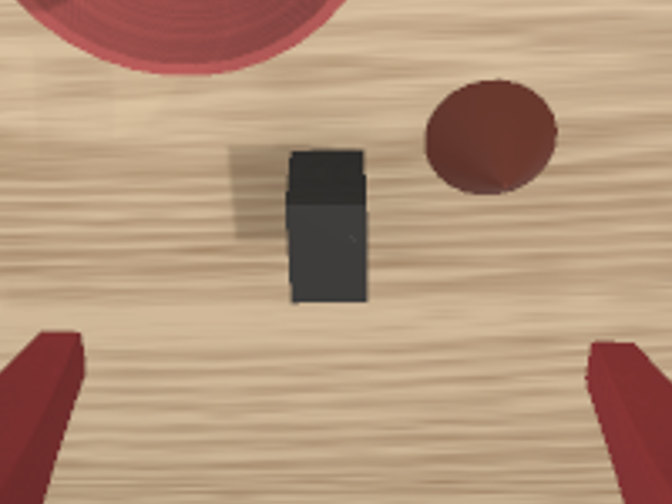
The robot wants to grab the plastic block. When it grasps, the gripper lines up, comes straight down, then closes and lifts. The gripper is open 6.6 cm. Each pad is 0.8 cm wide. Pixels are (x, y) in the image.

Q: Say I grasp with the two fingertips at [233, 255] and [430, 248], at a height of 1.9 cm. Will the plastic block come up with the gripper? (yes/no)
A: yes
